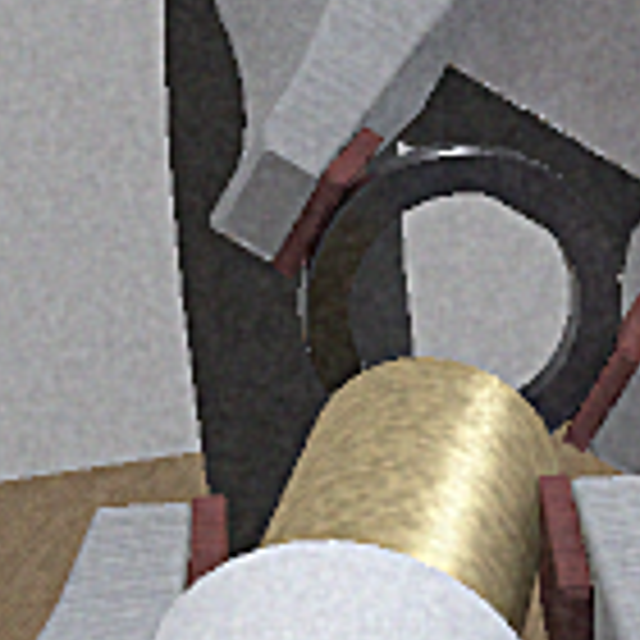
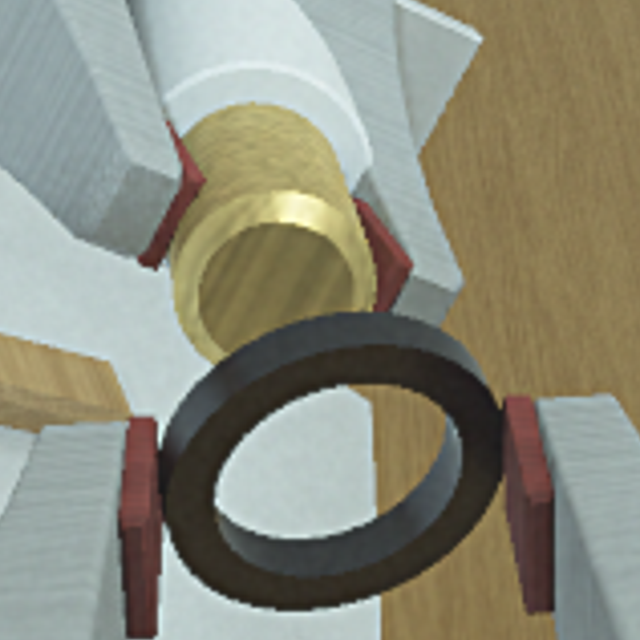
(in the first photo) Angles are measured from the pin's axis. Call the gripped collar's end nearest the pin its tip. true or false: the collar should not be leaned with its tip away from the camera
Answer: false

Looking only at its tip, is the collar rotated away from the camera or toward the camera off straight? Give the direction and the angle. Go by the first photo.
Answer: Toward the camera, 17.1°

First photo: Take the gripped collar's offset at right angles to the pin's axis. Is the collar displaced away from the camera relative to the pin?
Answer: Yes

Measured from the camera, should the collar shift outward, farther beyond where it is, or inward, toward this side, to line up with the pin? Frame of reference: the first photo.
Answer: Inward

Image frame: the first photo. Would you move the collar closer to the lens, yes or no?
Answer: Yes

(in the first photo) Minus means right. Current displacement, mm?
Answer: 1.8 mm

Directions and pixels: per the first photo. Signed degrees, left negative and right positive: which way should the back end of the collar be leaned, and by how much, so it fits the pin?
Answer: +12.0°
